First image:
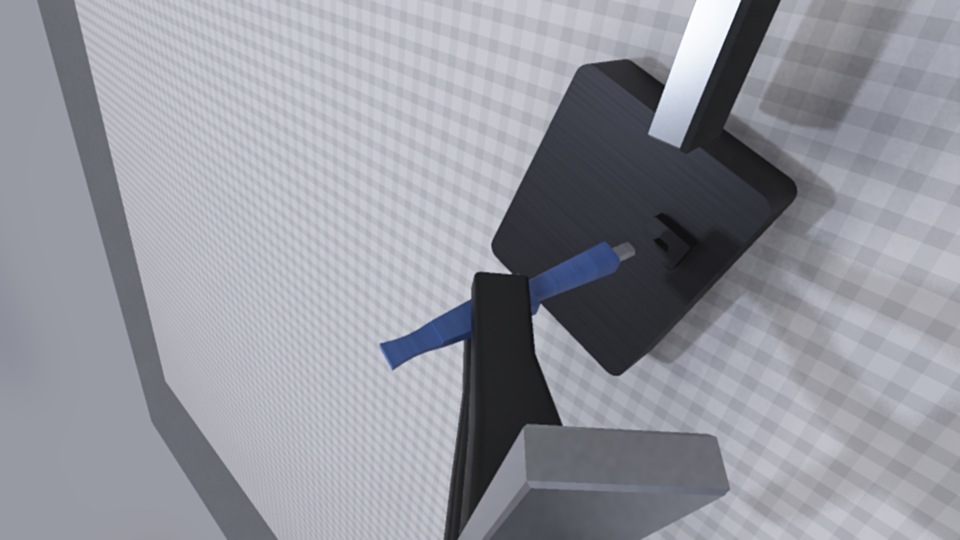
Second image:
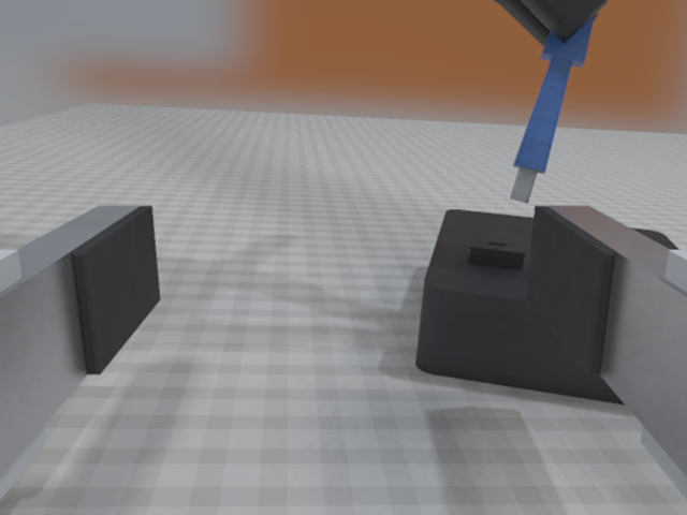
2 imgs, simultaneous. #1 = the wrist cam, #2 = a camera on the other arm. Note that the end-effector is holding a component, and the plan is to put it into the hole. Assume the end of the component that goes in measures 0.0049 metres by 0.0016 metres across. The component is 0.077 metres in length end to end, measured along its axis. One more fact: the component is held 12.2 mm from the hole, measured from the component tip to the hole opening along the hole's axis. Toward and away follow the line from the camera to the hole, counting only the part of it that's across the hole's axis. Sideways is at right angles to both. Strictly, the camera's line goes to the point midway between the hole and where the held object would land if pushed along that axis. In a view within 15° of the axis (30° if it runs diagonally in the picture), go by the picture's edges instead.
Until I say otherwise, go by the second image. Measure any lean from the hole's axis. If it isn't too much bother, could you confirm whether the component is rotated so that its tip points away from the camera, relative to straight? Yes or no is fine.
No
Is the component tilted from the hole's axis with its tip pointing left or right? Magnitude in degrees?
left, 8 degrees
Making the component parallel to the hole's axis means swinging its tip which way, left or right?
right
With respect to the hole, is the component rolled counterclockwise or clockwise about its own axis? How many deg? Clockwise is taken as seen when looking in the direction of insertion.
0 degrees
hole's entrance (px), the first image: (661, 244)
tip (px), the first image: (630, 247)
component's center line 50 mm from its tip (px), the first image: (485, 312)
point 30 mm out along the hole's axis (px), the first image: (607, 276)
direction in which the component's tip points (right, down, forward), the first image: [0.85, -0.34, 0.41]
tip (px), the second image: (519, 201)
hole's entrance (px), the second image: (497, 244)
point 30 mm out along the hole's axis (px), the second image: (513, 131)
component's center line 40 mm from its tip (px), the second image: (565, 48)
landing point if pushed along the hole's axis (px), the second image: (512, 245)
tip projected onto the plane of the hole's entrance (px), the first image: (651, 235)
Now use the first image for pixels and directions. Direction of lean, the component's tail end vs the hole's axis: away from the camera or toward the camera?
away
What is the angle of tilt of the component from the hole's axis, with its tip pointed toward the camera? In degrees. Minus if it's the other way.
16
